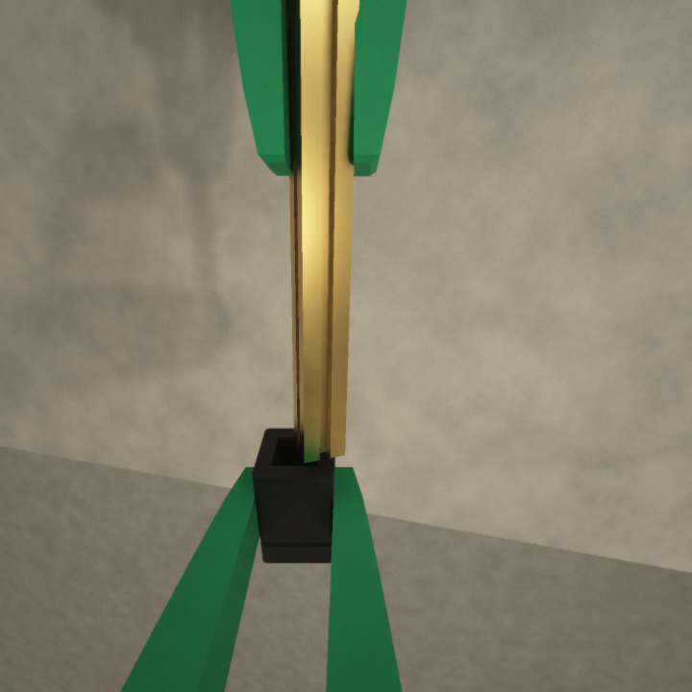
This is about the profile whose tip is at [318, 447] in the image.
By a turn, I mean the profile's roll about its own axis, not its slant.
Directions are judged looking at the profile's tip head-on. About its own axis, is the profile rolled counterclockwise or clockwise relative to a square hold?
Clockwise
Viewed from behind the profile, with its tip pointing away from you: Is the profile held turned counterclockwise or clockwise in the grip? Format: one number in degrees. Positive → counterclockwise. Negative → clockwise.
21
